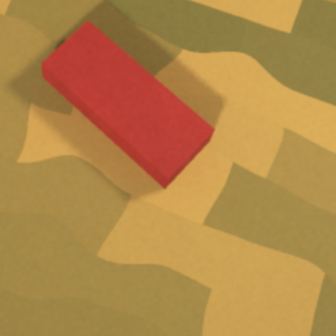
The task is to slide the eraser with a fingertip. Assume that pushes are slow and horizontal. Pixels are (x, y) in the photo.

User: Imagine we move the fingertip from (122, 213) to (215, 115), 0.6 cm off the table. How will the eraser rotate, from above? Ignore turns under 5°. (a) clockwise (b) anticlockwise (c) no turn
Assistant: b
